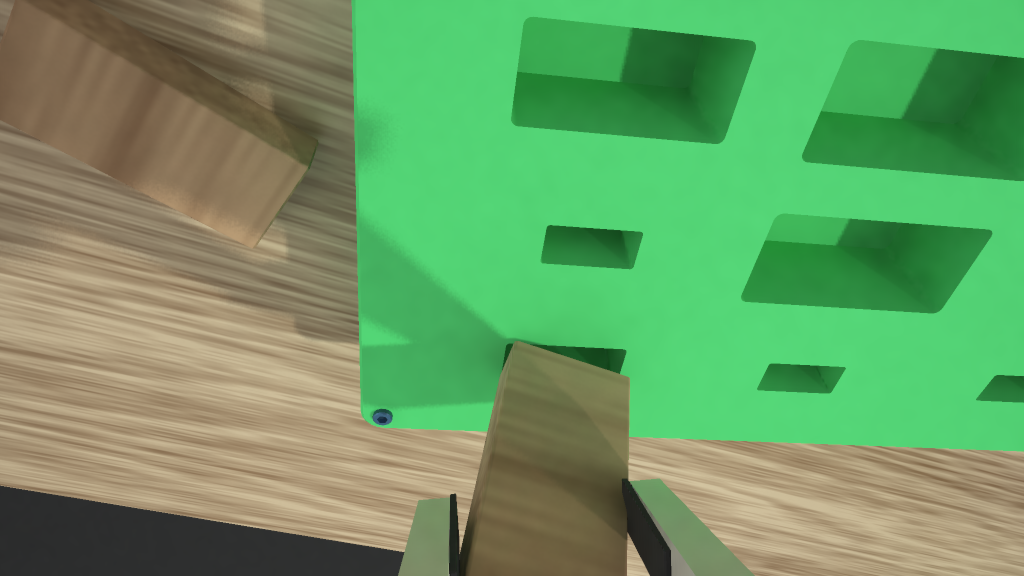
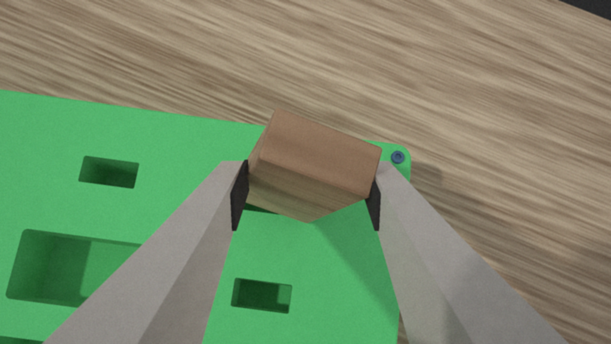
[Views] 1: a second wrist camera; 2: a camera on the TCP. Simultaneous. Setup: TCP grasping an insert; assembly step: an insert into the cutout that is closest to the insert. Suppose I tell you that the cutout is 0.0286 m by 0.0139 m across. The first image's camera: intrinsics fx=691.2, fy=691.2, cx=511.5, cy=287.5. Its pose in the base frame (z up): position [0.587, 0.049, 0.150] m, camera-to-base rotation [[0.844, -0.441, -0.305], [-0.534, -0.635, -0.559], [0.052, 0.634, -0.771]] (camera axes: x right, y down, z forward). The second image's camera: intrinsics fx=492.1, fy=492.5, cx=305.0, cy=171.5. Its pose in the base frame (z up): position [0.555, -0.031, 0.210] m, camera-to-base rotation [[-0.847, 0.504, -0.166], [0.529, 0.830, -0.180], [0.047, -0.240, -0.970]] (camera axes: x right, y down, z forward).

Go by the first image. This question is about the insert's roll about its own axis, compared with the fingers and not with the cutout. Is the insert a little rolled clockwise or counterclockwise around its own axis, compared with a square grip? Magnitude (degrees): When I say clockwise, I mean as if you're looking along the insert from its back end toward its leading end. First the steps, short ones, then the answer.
Across its leading end, its midline runs from (509, 358) to (618, 393)
Square in the fingers, that would run from (507, 370) to (622, 382)
So it's rolled about 17° clockwise
Answer: 17 degrees clockwise
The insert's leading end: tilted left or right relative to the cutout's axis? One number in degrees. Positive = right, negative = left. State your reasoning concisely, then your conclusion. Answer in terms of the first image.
Leading end at (564, 376)
30 mm back along its center line: (551, 481)
If it were straight, that would be at (580, 485)
The difference has a component of 28.4 px left
At about 4.97 px/mm, that's 28.4 / 4.97 = 5.7 mm
Its back end leans asin(5.7 / 30) = 11° that way, so its leading end points right
Answer: 11
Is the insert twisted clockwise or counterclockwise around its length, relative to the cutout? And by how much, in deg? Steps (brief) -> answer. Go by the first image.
Across its leading end, its midline runs from (509, 358) to (618, 393)
Matched to the cutout, that would run from (507, 365) to (620, 387)
So it's rolled about 10° clockwise
Answer: 10 degrees clockwise
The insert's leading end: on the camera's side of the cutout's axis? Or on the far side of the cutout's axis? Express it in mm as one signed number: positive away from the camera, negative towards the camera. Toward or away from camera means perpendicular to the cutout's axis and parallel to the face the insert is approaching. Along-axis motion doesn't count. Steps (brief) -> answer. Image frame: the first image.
Leading end at (564, 376), cutout at (562, 367)
Gap along the axis ≈ 3.0 mm
Pushed straight in, it lands at (562, 367)
Its miss has a component of 0.0 px away from the camera
Scale that way ≈ 2.91 px/mm
Offset = 0.0 / 2.91 = 0.0 mm
Answer: 0.0
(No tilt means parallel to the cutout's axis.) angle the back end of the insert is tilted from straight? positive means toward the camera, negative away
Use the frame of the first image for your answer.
+3°
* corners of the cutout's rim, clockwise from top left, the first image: (506, 343), (627, 349), (614, 389), (499, 384)
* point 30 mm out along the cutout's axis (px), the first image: (578, 473)
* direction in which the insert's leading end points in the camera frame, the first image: [0.15, -0.61, 0.78]
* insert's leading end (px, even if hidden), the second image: (276, 193)
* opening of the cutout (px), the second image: (276, 194)
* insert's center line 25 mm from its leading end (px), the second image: (291, 180)
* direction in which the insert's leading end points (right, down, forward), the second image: [-0.24, 0.20, 0.95]
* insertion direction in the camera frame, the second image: [-0.05, 0.24, 0.97]
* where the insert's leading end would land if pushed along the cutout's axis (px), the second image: (276, 194)
